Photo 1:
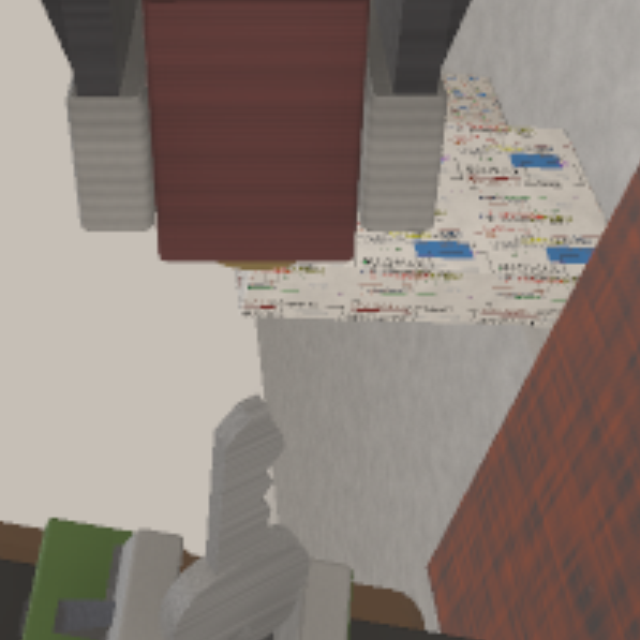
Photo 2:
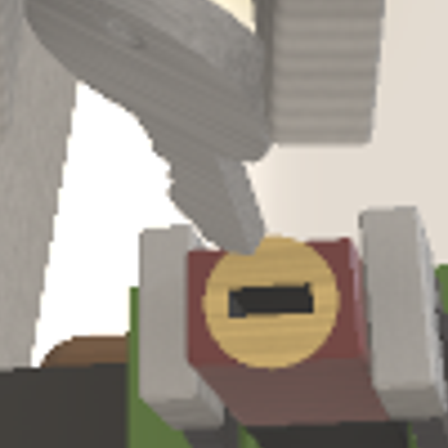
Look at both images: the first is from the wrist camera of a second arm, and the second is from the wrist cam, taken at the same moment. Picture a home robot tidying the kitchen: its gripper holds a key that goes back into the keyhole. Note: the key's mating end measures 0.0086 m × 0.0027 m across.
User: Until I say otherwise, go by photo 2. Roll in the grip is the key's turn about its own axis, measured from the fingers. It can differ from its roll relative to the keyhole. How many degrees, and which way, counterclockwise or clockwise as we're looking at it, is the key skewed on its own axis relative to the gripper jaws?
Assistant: 32 degrees clockwise
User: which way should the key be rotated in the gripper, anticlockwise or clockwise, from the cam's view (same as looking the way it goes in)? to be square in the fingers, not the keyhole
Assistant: anticlockwise
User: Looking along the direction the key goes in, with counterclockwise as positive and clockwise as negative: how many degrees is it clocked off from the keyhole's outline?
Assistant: -32°
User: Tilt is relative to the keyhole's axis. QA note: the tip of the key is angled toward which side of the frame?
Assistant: Left
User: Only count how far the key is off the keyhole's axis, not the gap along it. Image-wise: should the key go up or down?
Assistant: Up
